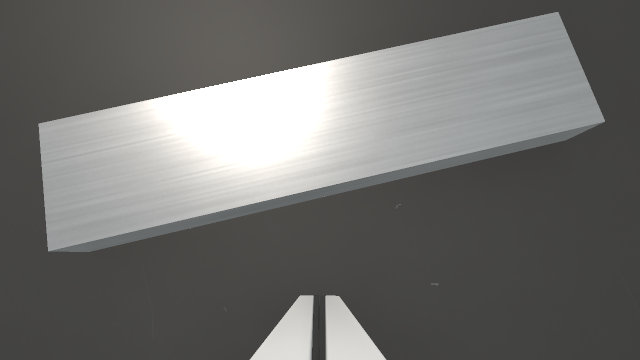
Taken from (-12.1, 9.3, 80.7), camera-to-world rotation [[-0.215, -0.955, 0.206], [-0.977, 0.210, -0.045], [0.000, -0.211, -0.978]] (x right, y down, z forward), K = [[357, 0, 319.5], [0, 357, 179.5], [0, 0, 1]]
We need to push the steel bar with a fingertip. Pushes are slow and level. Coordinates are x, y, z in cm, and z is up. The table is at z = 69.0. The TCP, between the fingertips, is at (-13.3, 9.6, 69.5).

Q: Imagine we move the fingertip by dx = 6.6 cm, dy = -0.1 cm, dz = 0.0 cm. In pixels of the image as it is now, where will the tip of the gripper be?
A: (280, 100)

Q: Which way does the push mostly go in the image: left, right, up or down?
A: up

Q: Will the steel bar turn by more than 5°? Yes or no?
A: Yes

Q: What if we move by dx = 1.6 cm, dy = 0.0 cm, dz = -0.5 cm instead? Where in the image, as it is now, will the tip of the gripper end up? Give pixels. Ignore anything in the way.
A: (308, 246)

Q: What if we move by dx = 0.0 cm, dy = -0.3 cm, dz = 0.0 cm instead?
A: (329, 297)

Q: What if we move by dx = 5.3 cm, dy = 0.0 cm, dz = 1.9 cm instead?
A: (278, 113)
